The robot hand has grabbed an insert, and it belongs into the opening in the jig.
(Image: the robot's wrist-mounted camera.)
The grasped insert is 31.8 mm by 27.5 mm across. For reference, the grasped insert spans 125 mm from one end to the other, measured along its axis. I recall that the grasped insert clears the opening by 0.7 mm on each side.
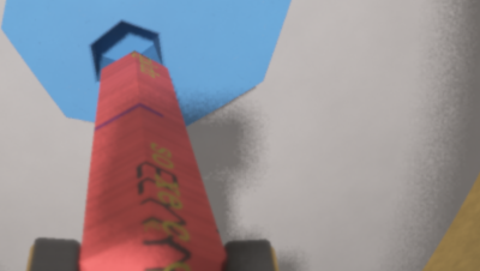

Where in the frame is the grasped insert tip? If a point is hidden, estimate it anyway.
(134, 85)

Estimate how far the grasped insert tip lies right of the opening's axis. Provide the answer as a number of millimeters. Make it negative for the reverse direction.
0.3

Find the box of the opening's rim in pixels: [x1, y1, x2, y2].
[91, 23, 163, 92]

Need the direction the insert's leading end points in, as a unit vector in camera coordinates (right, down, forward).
[-0.11, -0.22, 0.97]

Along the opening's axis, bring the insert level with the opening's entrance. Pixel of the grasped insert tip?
(134, 82)

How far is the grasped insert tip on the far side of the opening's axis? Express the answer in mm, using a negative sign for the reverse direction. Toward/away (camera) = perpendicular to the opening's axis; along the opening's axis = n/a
11.5

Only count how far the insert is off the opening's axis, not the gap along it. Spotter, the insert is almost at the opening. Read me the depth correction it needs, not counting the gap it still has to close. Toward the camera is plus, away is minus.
+11.5 mm

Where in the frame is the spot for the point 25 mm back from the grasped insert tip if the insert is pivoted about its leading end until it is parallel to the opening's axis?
(141, 113)

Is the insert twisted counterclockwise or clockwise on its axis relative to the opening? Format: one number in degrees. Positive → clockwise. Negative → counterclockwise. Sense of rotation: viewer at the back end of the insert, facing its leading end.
8

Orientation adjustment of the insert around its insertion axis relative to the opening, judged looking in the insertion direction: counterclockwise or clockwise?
counterclockwise

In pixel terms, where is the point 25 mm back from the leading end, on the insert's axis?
(136, 107)

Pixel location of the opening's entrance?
(127, 58)

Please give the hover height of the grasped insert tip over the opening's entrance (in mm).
3.0

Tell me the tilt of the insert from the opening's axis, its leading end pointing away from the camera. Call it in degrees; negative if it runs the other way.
7

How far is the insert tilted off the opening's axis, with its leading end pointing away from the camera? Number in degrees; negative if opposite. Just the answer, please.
7
